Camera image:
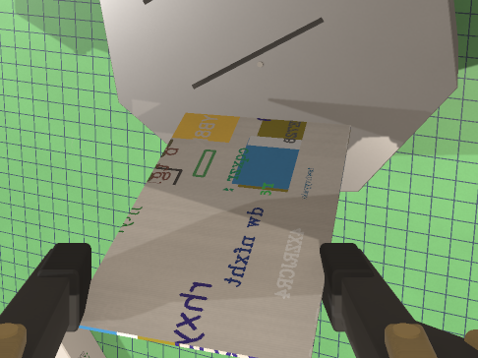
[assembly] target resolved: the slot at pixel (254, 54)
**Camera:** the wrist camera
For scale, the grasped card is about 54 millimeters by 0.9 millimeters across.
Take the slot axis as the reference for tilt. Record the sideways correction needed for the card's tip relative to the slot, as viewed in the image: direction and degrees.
Right, 3°

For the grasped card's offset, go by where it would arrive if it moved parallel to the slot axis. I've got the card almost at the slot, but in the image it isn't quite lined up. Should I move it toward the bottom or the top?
top

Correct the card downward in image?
No

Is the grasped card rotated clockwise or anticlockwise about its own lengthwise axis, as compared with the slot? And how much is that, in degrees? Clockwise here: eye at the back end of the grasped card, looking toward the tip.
clockwise, 30°

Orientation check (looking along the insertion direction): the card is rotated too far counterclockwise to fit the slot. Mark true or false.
False

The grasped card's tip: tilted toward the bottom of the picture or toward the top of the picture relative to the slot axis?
up
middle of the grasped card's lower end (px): x=265, y=119
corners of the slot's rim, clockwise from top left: x=192, y=84, x=320, y=17, x=322, y=22, x=195, y=88
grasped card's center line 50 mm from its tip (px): x=225, y=227
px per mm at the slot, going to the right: 2.8
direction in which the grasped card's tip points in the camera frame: [0.28, -0.40, 0.87]
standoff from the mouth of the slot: 20.3 mm
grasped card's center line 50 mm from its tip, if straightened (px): x=213, y=190
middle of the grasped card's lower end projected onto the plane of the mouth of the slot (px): x=280, y=98
